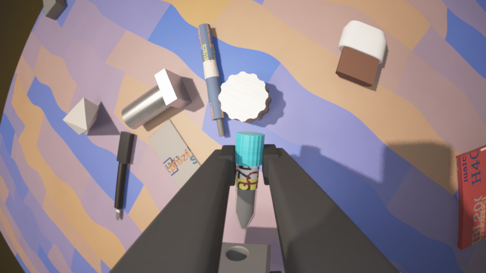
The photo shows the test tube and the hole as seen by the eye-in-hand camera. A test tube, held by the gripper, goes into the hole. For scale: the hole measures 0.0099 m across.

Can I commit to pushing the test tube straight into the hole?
No. Tilt the test tube's back end 6° left and 5° closer to the camera, pivoting on its tip. Shift the test tube 3.4 mm left and 0.5 mm farther from the camera. Then push it straight in.
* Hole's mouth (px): x=237, y=253
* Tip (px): x=243, y=229
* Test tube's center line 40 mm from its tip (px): x=250, y=137
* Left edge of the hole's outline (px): x=226, y=253
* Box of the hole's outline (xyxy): [226, 246, 247, 260]
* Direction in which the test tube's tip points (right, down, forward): [-0.07, 0.98, 0.17]
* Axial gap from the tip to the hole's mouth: 14.3 mm
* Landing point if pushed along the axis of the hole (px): x=244, y=253
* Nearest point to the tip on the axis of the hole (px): x=235, y=229
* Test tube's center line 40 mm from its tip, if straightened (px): x=240, y=139
